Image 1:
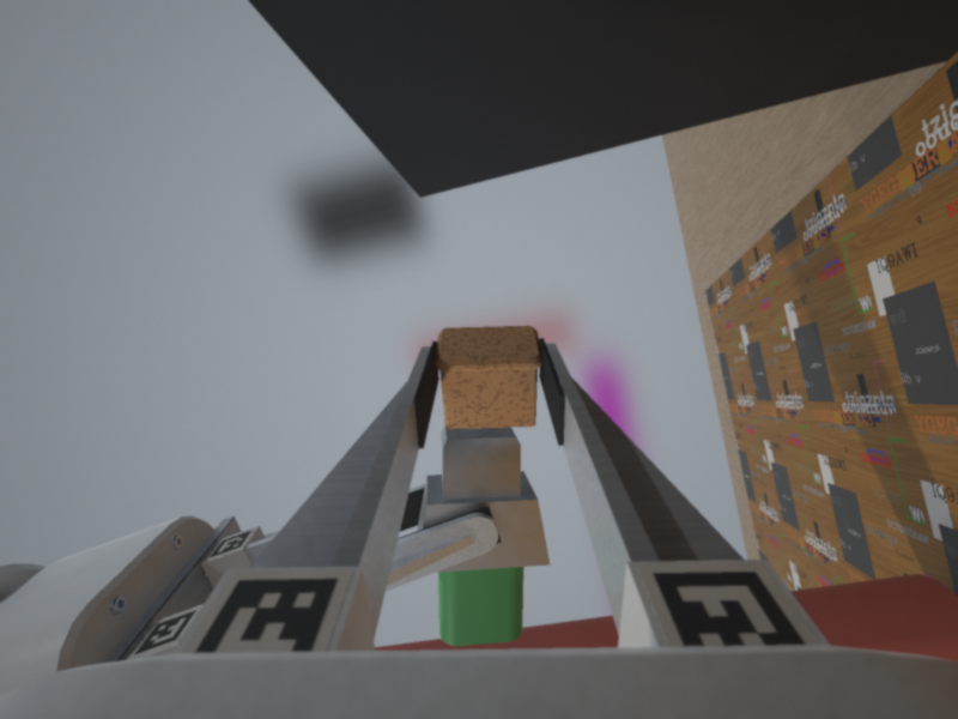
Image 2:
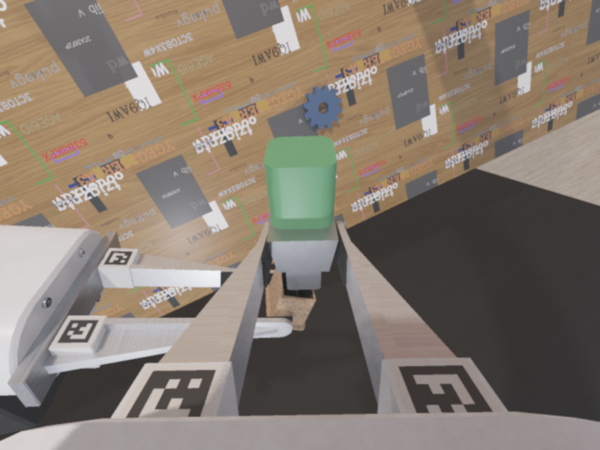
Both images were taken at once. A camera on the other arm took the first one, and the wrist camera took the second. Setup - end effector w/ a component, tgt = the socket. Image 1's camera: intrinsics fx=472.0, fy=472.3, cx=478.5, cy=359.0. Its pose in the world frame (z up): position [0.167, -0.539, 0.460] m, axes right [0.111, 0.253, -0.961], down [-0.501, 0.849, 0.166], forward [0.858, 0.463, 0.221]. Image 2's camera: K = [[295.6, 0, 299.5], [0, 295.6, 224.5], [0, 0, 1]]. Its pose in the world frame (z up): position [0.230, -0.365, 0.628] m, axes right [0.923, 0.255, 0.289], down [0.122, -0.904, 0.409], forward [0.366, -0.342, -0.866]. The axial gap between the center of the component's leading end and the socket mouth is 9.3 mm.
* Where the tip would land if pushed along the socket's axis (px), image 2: [298, 284]
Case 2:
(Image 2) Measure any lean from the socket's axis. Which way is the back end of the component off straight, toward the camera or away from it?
Toward the camera, by 10°.
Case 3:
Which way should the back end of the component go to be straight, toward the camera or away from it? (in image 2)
Away from the camera, by 10°.
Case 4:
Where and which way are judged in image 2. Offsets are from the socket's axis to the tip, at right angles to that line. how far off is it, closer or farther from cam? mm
closer, 3 mm
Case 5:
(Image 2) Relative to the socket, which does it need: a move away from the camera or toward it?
away
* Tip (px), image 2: [303, 272]
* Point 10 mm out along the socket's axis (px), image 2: [301, 267]
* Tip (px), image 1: [479, 430]
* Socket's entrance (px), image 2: [296, 279]
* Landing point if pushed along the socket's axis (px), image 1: [478, 408]
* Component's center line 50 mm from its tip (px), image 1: [479, 563]
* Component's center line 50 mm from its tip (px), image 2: [301, 195]
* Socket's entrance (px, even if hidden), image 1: [489, 409]
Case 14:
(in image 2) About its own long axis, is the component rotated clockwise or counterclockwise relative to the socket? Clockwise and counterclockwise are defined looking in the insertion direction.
Clockwise
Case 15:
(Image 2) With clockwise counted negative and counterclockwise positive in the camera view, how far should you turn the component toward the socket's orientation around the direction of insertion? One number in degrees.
+7°
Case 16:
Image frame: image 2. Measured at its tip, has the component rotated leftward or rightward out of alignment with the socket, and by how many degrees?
Rightward, 18°
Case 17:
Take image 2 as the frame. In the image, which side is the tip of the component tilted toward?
Right
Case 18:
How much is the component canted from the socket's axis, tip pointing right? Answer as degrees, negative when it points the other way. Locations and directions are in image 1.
2
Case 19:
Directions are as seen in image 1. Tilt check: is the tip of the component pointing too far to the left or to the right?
right
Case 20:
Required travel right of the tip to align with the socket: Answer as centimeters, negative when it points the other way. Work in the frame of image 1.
0.4
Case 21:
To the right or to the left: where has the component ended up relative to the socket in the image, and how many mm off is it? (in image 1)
To the left, 4 mm
